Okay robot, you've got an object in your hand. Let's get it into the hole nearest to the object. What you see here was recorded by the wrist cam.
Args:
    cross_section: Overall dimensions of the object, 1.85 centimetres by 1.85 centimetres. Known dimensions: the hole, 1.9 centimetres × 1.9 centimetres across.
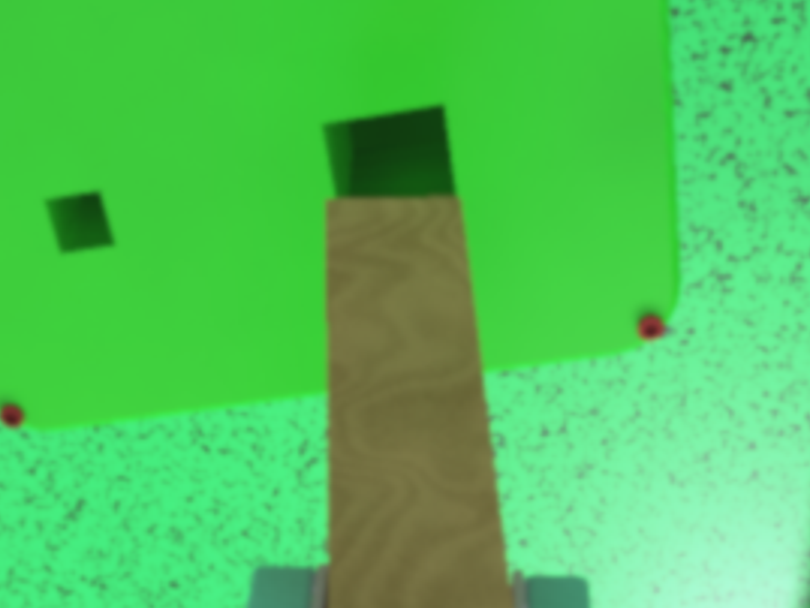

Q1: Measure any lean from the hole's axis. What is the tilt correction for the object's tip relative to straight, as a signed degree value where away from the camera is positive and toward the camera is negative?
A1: +5°
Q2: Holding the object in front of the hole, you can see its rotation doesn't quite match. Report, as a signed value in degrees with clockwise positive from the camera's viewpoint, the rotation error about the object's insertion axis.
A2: +10 degrees
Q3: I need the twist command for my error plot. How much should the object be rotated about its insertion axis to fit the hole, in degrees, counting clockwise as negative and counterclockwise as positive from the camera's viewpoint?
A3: 10°
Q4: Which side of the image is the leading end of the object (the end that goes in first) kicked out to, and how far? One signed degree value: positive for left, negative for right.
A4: 3°
